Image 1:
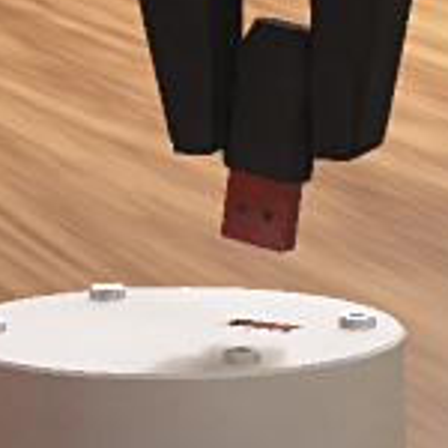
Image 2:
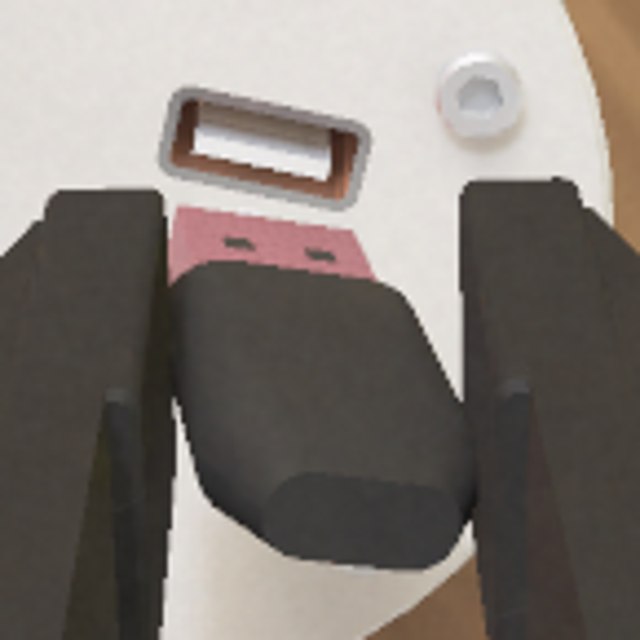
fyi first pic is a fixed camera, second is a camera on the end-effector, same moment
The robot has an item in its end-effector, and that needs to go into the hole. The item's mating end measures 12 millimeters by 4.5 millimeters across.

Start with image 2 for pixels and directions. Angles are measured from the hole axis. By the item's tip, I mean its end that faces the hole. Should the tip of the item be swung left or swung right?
It should be swung right.
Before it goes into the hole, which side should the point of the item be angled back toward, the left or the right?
It should be angled back toward the right.
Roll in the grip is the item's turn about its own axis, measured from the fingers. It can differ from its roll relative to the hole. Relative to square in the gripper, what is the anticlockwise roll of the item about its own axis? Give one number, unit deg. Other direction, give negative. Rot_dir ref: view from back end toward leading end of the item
-14
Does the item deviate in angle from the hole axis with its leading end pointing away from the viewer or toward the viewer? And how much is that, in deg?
1 degree toward
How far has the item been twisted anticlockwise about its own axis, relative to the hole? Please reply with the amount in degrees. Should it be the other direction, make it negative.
0
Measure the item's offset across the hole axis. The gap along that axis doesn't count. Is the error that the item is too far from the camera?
Yes
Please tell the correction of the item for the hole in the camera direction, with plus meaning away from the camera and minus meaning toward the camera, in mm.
-2 mm
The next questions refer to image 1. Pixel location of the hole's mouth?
(263, 325)
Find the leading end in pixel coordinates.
(257, 243)
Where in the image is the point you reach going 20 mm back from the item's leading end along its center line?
(272, 125)
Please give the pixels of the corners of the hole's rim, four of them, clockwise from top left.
(222, 324), (239, 319), (304, 326), (287, 331)
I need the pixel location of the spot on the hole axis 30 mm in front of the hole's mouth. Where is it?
(260, 145)
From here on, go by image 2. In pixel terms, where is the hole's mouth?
(264, 149)
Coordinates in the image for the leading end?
(259, 247)
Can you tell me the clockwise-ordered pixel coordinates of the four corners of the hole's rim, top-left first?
(183, 96), (361, 134), (344, 201), (167, 164)
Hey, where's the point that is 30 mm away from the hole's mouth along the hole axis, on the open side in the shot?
(259, 321)
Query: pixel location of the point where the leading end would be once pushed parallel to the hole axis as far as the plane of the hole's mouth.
(261, 173)
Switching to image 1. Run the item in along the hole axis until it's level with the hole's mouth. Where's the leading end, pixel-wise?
(258, 327)
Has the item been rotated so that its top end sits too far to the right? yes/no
yes
